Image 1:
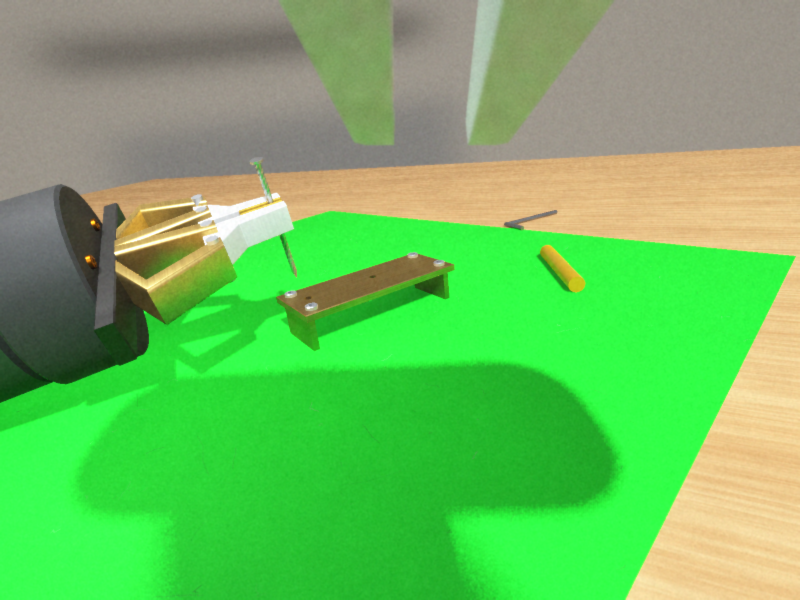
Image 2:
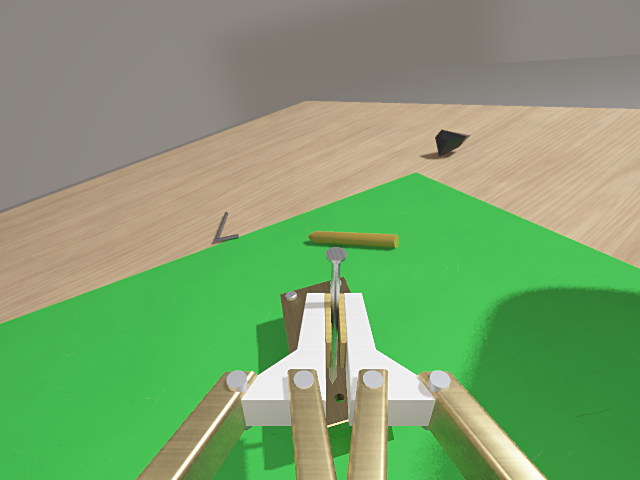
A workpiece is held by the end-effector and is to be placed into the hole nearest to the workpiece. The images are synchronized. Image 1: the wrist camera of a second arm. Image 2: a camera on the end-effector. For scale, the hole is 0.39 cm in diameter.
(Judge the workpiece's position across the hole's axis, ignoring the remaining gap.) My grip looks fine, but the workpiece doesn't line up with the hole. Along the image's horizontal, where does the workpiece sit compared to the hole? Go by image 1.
To the left of it.

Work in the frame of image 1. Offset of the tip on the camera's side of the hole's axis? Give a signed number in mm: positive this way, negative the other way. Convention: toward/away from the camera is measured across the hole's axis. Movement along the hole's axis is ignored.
0

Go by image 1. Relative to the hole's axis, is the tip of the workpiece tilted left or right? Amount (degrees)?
right, 6 deg

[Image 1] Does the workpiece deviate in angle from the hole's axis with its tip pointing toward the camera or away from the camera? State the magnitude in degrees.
away, 14 deg

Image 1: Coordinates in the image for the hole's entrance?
x=308, y=298

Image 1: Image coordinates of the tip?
x=296, y=277

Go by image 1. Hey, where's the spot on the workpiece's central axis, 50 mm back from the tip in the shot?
x=261, y=173

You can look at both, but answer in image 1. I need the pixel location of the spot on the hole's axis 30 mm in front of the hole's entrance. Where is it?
x=296, y=235

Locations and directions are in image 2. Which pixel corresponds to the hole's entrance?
x=339, y=398

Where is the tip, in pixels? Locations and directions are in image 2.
x=332, y=383

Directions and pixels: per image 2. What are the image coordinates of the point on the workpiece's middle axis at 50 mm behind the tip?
x=335, y=271

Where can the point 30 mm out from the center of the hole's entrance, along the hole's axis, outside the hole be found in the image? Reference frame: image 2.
x=321, y=334

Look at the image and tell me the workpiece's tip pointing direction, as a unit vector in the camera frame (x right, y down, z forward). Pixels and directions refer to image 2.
[0.00, 0.80, 0.61]

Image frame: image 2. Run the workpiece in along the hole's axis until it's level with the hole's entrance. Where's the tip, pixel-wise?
x=338, y=406

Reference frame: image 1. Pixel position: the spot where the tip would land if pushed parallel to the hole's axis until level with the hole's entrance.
x=301, y=299

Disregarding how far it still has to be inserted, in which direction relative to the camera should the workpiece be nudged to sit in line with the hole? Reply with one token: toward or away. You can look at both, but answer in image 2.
away

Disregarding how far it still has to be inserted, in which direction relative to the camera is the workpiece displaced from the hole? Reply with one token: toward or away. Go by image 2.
toward

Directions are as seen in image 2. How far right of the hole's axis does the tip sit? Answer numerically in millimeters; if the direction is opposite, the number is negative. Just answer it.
-1
